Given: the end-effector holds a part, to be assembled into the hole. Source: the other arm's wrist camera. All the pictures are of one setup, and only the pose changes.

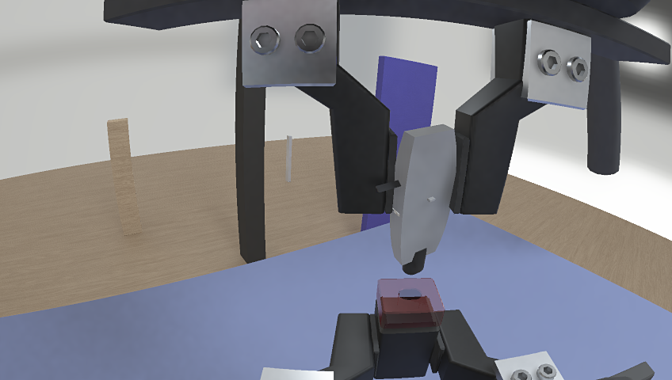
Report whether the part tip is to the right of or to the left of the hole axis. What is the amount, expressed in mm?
0.4 mm left
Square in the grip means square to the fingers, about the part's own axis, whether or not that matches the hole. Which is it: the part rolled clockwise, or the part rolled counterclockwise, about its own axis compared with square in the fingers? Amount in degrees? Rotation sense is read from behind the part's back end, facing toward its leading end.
25 degrees counterclockwise
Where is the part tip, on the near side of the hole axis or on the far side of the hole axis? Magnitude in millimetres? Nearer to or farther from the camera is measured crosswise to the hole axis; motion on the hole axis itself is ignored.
1.9 mm to the near side
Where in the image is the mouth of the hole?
(410, 293)

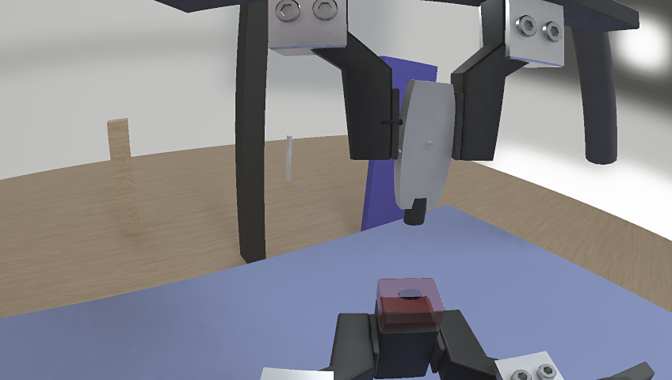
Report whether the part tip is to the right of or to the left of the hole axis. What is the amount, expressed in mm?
2.0 mm left
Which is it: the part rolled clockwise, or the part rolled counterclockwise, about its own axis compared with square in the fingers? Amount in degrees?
12 degrees counterclockwise
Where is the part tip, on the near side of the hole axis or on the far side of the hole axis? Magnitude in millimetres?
7.6 mm to the far side
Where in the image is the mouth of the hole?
(410, 293)

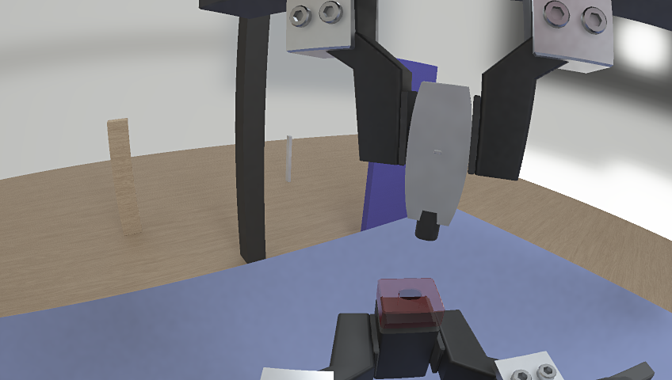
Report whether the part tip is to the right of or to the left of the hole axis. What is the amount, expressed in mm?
1.7 mm right
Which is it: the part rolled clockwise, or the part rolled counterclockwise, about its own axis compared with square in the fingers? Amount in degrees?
3 degrees counterclockwise
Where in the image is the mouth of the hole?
(410, 293)

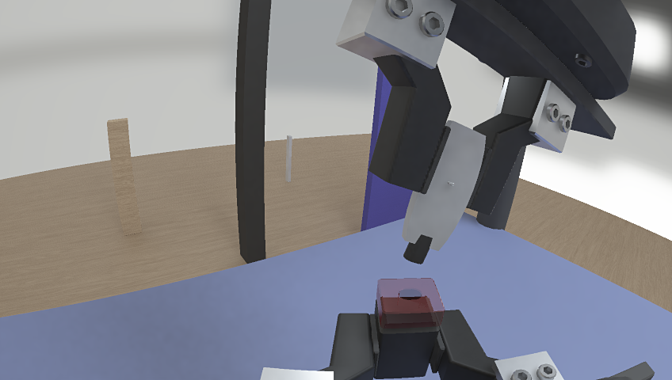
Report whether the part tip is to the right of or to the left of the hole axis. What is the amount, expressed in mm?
0.8 mm left
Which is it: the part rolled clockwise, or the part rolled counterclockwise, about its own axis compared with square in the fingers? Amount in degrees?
16 degrees clockwise
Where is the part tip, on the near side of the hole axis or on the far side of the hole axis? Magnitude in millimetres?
2.0 mm to the far side
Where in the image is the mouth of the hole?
(410, 293)

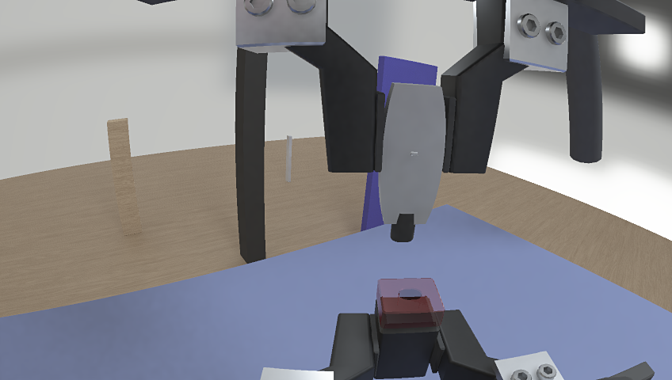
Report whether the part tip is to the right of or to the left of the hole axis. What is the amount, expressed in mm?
4.3 mm left
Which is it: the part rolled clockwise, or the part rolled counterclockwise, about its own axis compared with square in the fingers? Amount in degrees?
2 degrees clockwise
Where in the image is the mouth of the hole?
(410, 293)

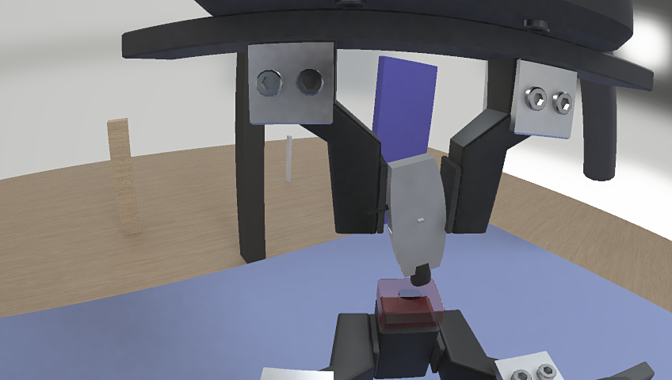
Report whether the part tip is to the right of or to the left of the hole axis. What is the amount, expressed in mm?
2.3 mm right
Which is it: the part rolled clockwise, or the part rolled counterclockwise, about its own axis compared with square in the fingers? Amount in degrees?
10 degrees counterclockwise
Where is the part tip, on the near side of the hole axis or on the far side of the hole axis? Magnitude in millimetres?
3.9 mm to the far side
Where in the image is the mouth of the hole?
(410, 293)

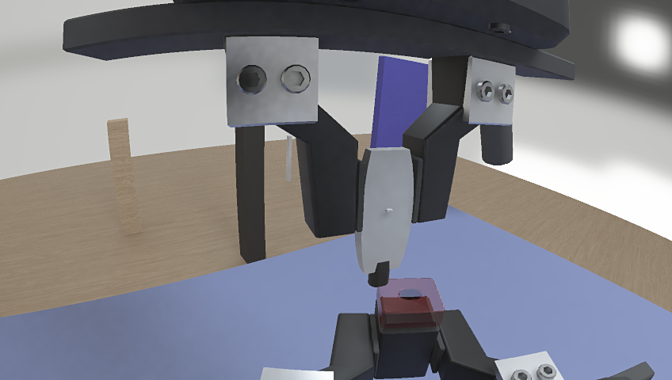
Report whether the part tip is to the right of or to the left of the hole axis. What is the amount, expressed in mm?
9.3 mm left
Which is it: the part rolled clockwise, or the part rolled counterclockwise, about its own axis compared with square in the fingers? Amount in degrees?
1 degree clockwise
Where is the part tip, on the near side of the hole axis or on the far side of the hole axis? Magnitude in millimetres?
0.6 mm to the far side
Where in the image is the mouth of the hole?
(410, 293)
